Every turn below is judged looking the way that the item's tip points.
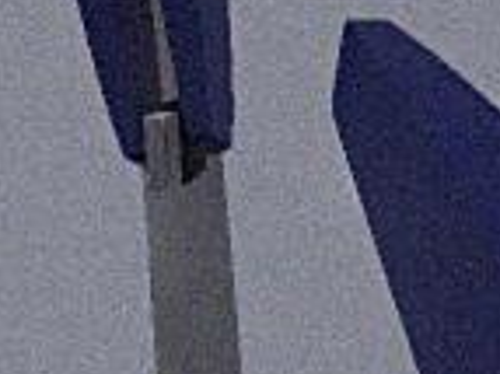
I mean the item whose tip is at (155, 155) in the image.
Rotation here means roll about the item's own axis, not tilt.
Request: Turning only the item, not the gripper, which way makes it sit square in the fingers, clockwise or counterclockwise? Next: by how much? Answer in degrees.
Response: 16° clockwise
